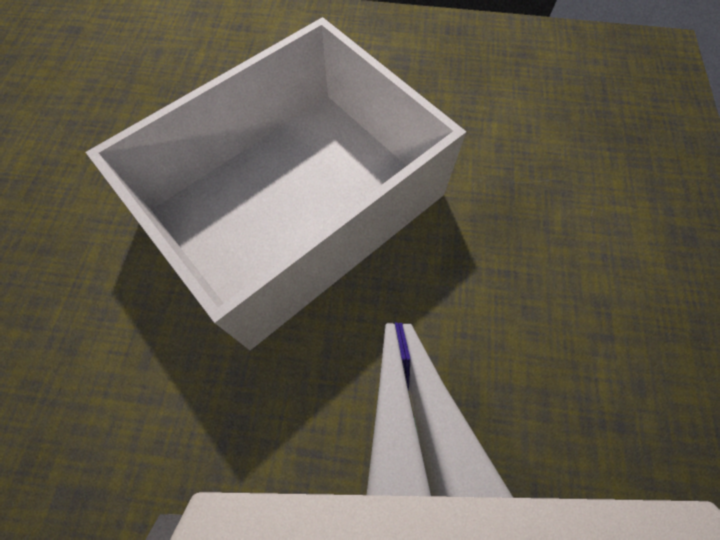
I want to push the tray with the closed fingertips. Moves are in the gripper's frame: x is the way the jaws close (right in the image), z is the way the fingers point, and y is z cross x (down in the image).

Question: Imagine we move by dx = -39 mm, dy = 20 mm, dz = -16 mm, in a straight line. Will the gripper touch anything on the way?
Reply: No.
